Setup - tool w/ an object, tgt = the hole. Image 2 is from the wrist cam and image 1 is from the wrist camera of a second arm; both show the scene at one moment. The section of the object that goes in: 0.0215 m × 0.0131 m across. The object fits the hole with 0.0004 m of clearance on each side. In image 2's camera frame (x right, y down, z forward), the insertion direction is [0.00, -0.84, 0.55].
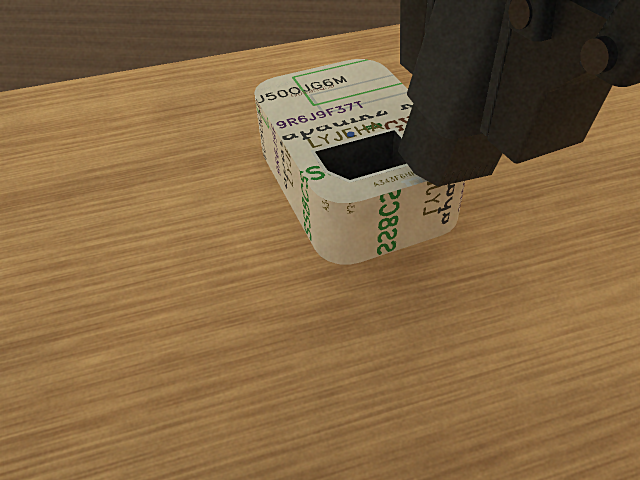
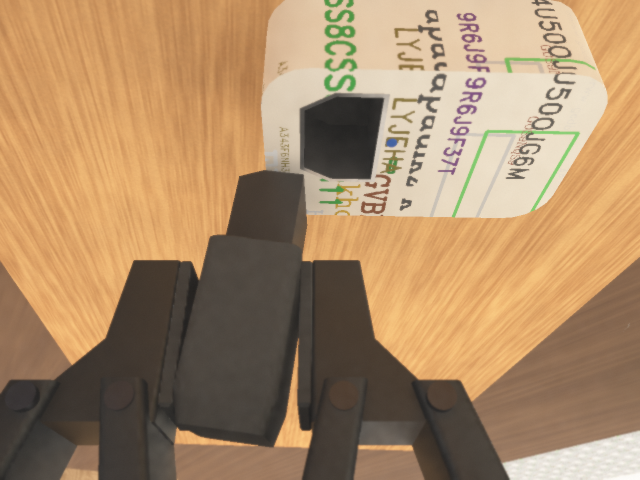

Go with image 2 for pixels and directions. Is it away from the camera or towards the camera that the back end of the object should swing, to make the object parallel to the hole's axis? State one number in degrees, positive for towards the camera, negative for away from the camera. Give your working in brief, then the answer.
If it were straight, the object would be seen about 53° from end-on
It's seen about 61° from end-on
Its back end leans 61 - 53 = 8° away from the camera, so its tip points towards the camera
Final answer: 8
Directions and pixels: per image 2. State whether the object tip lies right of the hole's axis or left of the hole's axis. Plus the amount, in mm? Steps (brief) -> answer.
Tip at [275, 197], hole at [340, 141]
Gap along the axis ≈ 2.0 mm
Pushed straight in, it lands at [275, 190]
Its miss has a component of 64.2 px left
Scale that way ≈ 4.98 px/mm
Offset = 64.2 / 4.98 = 12.9 mm
Final answer: Left, 12.9 mm
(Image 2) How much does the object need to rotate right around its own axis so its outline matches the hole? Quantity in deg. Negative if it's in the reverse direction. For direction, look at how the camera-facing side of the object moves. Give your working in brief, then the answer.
Across its tip, its midline runs from [244, 194] to [305, 201]
Matched to the hole, that would run from [244, 193] to [305, 201]
So it's rolled about 2° left
Final answer: 2
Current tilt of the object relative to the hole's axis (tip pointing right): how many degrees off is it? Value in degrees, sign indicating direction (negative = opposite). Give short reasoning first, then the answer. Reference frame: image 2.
Tip at [275, 197]
30 mm back along its center line: [248, 335]
If it were straight, that would be at [267, 329]
The difference has a component of 21.2 px left
At about 5.45 px/mm, that's 21.2 / 5.45 = 3.9 mm
Its back end leans asin(3.9 / 30) = 7° that way, so its tip points right
Final answer: 7
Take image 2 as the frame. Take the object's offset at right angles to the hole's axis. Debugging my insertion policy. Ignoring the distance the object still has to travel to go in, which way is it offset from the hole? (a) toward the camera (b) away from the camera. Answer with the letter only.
b
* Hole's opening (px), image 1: [366, 155]
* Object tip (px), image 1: [449, 162]
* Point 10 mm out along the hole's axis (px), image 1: [367, 120]
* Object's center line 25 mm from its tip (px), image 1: [490, 68]
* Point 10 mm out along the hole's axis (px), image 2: [341, 182]
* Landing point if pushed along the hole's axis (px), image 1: [448, 169]
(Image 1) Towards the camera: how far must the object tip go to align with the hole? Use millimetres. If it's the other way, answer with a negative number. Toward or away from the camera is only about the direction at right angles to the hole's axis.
-3.0
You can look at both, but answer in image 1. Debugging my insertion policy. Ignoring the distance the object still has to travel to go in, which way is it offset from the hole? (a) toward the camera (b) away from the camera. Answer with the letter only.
a
